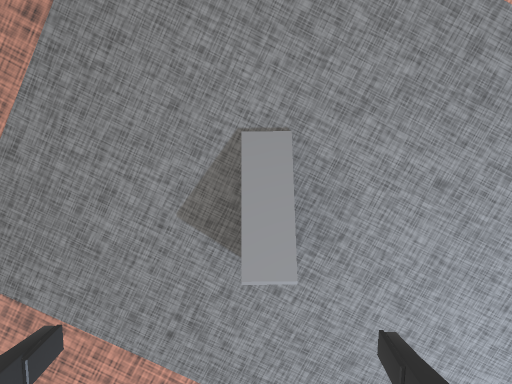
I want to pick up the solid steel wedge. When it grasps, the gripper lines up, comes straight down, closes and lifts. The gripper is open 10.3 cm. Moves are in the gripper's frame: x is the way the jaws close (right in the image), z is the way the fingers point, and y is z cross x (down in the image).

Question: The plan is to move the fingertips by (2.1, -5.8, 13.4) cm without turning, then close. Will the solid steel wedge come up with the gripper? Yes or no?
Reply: No

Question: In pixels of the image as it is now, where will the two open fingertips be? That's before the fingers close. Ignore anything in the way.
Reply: (192, 143) and (354, 146)

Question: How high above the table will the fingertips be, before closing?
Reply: 1.9 cm

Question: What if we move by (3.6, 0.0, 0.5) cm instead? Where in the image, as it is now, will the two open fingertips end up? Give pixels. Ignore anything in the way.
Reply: (175, 332) and (479, 337)

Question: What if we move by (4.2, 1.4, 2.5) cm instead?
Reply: (202, 338) and (464, 343)

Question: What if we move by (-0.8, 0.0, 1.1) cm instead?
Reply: (55, 319) and (344, 324)

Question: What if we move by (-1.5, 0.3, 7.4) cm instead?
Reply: (103, 266) and (305, 270)

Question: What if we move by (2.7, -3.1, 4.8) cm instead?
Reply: (175, 215) and (413, 219)

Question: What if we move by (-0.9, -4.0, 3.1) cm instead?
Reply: (73, 200) and (338, 204)
